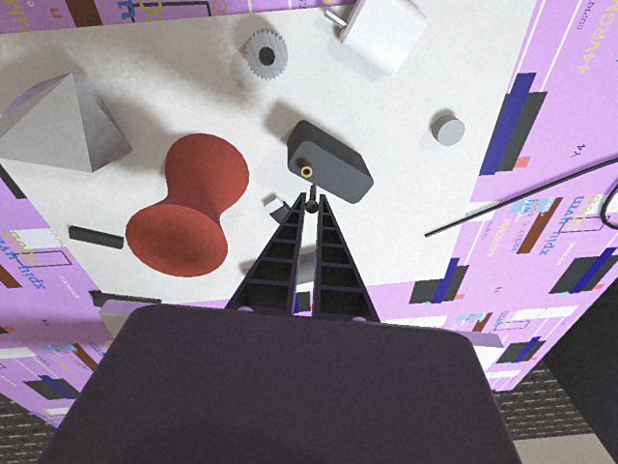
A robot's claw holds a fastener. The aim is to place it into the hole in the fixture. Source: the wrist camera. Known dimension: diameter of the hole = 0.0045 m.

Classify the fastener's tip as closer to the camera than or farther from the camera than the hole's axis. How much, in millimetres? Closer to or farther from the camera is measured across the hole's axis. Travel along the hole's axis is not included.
closer, 1.2 mm
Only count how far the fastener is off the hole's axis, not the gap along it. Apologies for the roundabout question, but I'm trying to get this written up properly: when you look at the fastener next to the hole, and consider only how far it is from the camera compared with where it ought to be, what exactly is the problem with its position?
It's too close to the camera
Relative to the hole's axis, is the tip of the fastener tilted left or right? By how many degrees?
right, 6.9°
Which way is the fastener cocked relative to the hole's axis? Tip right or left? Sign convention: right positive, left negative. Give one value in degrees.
6.9
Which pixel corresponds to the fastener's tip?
[313, 187]
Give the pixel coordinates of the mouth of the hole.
[306, 172]
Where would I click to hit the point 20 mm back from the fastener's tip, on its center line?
[312, 204]
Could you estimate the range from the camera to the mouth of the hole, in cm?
20.1 cm
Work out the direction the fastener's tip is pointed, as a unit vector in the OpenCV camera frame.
[0.06, -0.62, 0.79]
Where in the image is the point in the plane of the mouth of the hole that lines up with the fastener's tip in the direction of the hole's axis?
[310, 169]
